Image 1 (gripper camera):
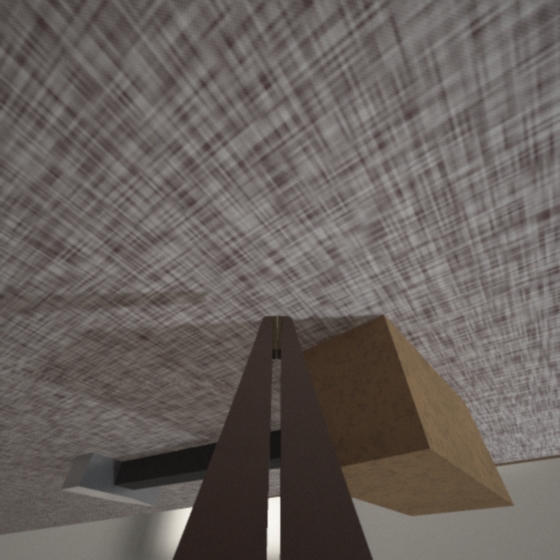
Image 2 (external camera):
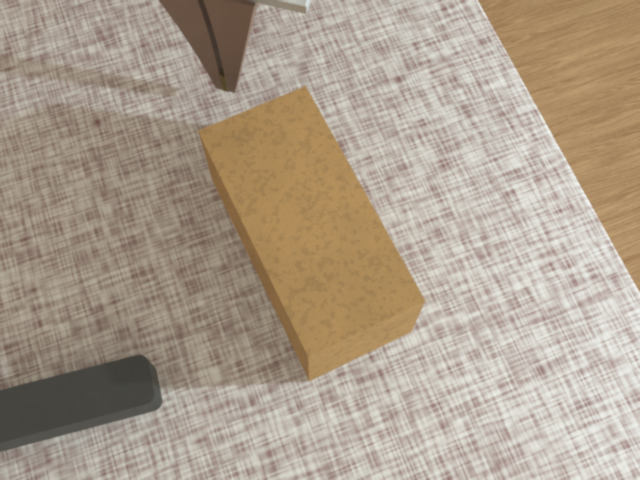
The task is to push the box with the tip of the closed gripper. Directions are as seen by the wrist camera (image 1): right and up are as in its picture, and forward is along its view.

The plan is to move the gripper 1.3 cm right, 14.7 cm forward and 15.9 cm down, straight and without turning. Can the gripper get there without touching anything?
No.
